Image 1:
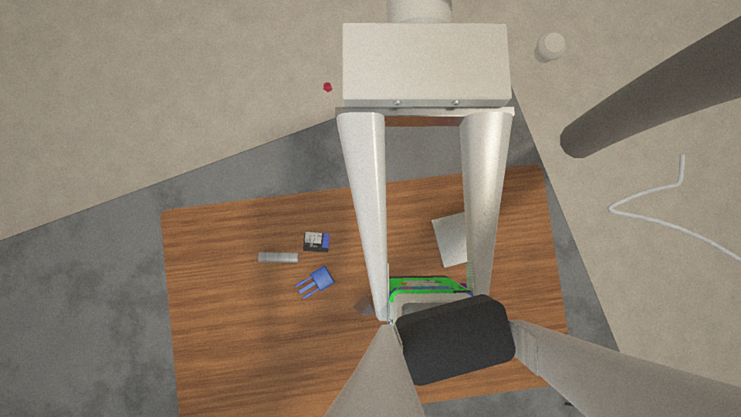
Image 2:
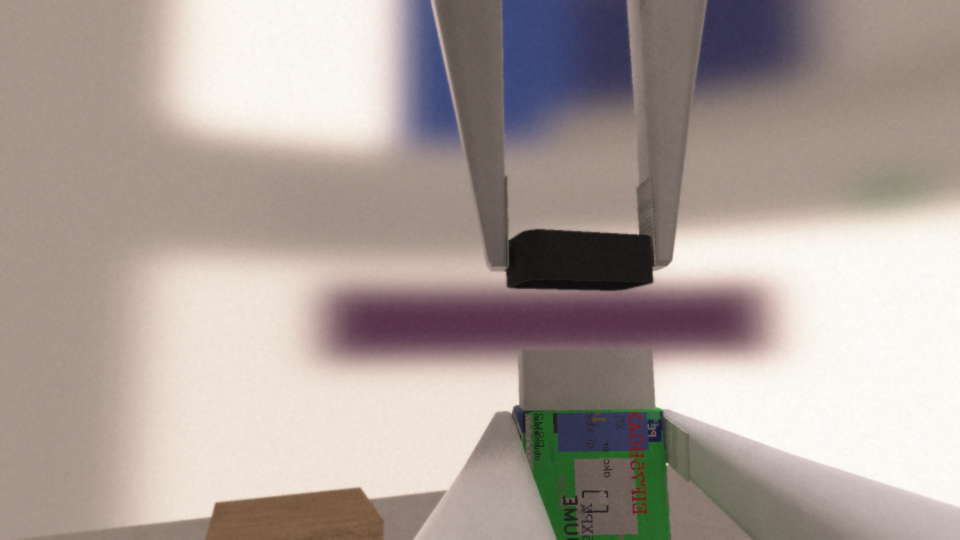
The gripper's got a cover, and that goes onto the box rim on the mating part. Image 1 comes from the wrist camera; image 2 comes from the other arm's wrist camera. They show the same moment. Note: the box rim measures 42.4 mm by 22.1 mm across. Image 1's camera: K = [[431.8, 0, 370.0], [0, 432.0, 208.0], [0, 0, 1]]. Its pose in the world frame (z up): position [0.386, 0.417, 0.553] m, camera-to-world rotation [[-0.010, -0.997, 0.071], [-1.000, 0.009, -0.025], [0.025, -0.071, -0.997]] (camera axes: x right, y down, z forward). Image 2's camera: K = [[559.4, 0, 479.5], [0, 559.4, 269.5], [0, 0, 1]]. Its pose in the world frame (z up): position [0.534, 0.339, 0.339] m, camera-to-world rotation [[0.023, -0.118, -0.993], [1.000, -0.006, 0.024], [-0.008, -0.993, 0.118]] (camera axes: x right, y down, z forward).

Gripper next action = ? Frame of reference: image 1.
Turn the cover 14 deg clockwise, as seen from its tail end. Then slide it straight on.

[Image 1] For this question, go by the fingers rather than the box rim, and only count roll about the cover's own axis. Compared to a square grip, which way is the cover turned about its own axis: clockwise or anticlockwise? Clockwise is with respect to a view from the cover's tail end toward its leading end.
anticlockwise
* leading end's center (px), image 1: (448, 333)
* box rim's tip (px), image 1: (438, 321)
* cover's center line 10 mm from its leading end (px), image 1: (453, 339)
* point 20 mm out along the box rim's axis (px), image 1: (447, 331)
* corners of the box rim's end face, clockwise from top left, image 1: (396, 300), (480, 299), (481, 343), (397, 344)
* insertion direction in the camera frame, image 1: [-0.03, 0.03, 1.00]
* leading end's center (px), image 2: (578, 285)
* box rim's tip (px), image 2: (582, 349)
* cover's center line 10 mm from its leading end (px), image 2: (577, 256)
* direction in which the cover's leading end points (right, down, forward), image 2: [0.01, 0.99, -0.16]
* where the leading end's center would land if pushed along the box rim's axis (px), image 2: (581, 349)
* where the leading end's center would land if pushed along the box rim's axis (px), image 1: (439, 321)
